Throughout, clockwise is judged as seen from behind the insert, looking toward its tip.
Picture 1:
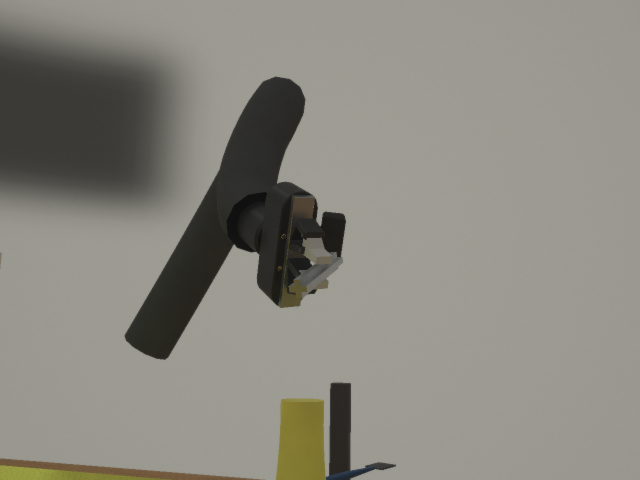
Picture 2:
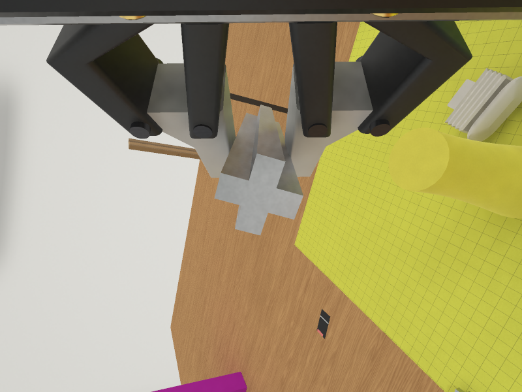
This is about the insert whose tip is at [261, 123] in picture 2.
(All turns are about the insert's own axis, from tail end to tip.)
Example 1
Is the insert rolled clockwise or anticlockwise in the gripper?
clockwise
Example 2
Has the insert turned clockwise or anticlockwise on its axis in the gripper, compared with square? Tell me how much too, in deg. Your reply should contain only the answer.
17° clockwise
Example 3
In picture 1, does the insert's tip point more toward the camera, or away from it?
toward
